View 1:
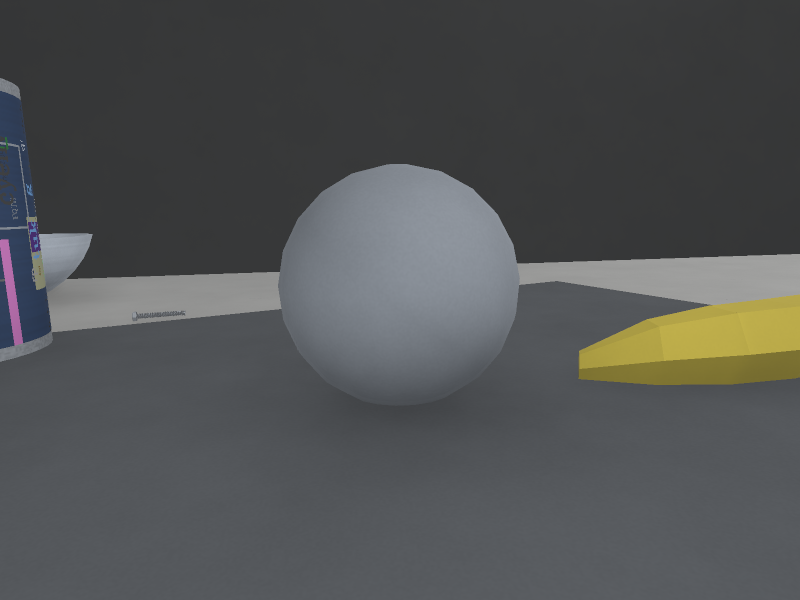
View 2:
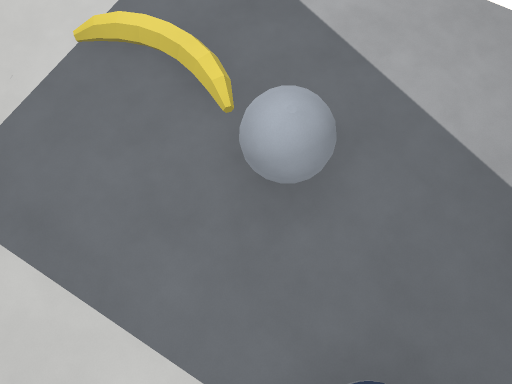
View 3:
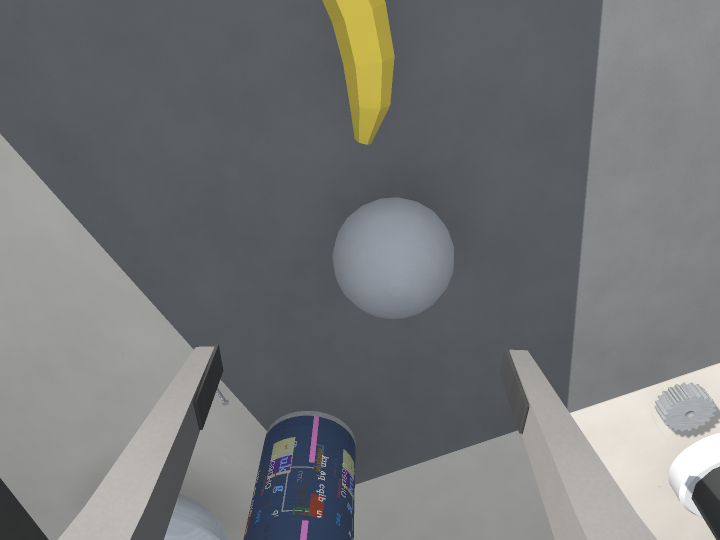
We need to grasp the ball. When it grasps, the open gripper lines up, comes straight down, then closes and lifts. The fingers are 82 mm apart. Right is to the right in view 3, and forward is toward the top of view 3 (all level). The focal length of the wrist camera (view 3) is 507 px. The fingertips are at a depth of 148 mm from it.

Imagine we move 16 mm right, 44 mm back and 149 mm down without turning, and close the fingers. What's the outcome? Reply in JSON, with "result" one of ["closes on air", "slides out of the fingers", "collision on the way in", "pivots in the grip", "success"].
{"result": "success"}

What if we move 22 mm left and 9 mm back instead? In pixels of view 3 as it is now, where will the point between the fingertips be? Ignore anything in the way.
(289, 382)

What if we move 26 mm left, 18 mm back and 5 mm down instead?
(280, 391)

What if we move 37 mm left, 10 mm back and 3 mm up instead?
(237, 391)
